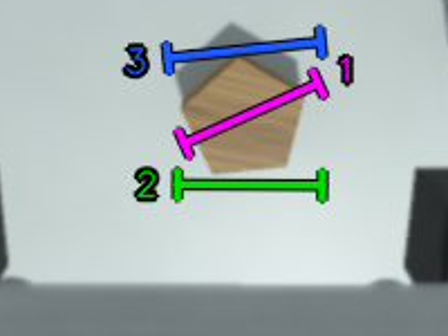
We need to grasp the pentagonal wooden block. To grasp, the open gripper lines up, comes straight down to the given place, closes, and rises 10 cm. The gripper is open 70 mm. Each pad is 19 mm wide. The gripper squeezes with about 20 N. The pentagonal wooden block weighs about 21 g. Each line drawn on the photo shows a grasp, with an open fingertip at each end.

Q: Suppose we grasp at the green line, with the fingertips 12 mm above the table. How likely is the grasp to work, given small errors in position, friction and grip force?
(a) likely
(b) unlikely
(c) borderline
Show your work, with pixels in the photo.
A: Open fingertips: (177, 184) and (322, 185)
Way in: clear.
The fingers overlap it by 5 mm from their tips.
They meet a corner or a slope.
That's too steep for friction to hold.
Answer: b
